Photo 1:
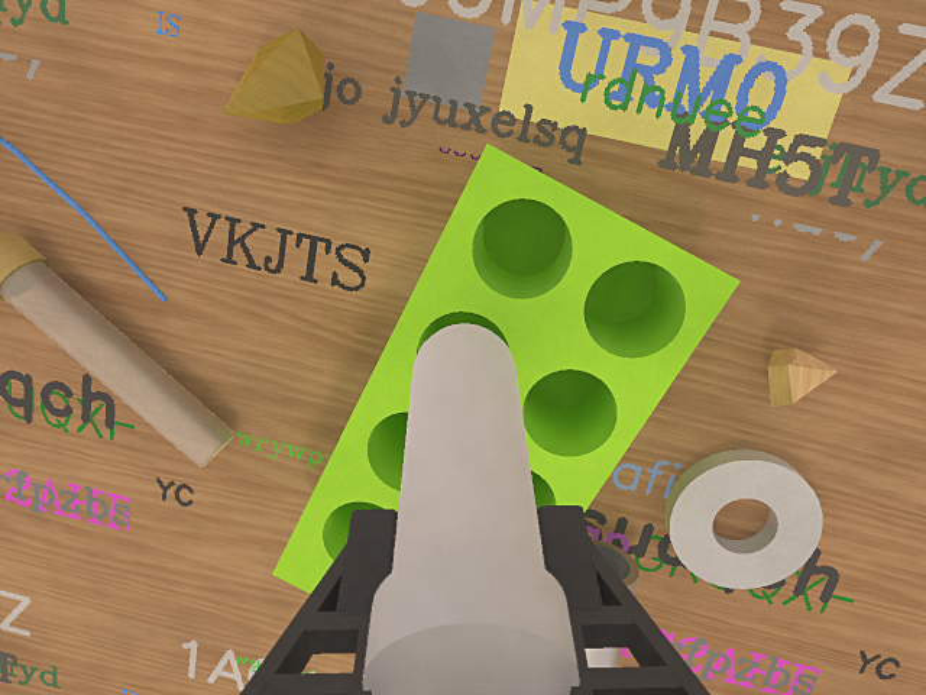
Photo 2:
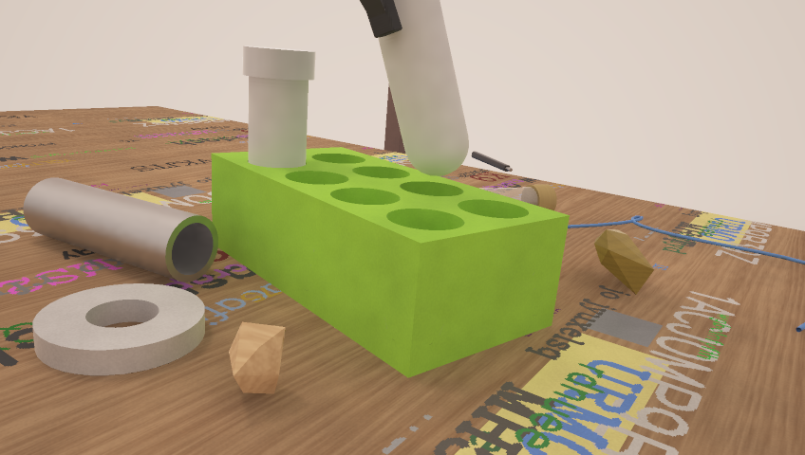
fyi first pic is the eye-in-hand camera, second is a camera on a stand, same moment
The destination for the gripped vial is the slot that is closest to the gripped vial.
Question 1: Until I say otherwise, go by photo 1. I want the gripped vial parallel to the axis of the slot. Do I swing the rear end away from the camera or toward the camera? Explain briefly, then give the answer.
Tip at x=463, y=347
50 mm back along its center line: x=466, y=473
If it were straight, that would be at x=438, y=414
The difference has a component of 50.1 px away from the camera
At about 4.31 px/mm, that's 50.1 / 4.31 = 11.6 mm
Its rear end leans asin(11.6 / 50) = 13° that way, so its tip points toward the camera
So: toward
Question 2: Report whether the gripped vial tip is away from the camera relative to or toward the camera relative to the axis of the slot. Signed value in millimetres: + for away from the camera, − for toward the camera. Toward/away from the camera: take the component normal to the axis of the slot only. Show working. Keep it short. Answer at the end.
Photo 1: tip at x=463, y=347, slot at x=463, y=357
Photo 2: tip at x=443, y=174, slot at x=431, y=188
Let g be the gap along the axis, d the offset away from photo 1's camera, and s the offset to the right in photo 1
s ≈ -0.8 mm
In photo 1 it looks -2.7 mm out along the axis: 0.31 g + 0.95 d + 0.01 s = -2.7
In photo 2 it looks 6.6 mm out along the axis: 0.98 g + 0.14 d - 0.17 s = 6.6
Solving: g = 7.3 mm, d = -5.2 mm
So: -5.2
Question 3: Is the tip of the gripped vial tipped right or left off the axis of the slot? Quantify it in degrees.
12° left
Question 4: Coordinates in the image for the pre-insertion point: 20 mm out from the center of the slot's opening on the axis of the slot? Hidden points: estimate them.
x=455, y=379
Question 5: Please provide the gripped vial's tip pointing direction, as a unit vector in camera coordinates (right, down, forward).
[-0.01, -0.54, 0.84]
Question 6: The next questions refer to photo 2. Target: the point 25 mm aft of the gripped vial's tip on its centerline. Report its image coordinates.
x=430, y=117
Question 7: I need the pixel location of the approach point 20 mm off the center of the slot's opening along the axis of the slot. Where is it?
x=435, y=143
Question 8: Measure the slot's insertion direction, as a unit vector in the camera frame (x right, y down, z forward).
[-0.08, 0.96, 0.28]
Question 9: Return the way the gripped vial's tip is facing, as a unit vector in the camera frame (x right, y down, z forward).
[0.23, 0.93, 0.27]
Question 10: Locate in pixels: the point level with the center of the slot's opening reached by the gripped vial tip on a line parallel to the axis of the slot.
x=441, y=190
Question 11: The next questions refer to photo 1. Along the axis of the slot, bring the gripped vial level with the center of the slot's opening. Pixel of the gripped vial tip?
x=466, y=341
